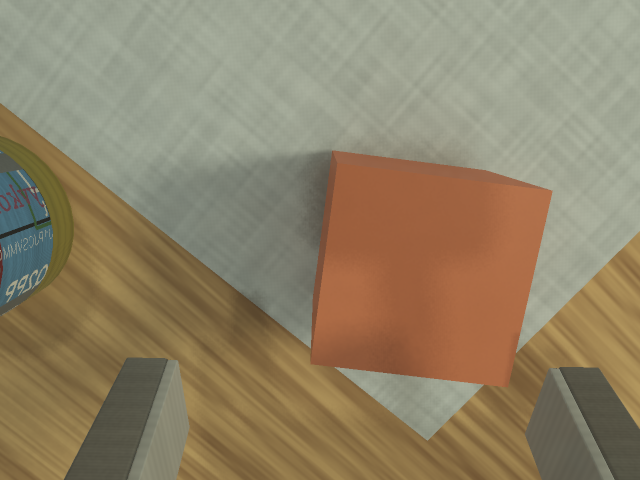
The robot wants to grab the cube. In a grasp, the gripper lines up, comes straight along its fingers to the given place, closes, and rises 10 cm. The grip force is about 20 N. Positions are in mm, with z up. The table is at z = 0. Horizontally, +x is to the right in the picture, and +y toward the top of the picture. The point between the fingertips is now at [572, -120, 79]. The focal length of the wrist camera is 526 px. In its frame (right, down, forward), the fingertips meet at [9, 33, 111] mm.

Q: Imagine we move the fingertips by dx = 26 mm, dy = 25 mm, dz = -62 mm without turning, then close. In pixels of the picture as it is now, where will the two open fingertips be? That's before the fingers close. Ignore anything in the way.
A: [310, 220] and [545, 226]

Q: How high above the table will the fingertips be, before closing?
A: 17 mm

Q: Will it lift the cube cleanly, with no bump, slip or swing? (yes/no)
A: yes
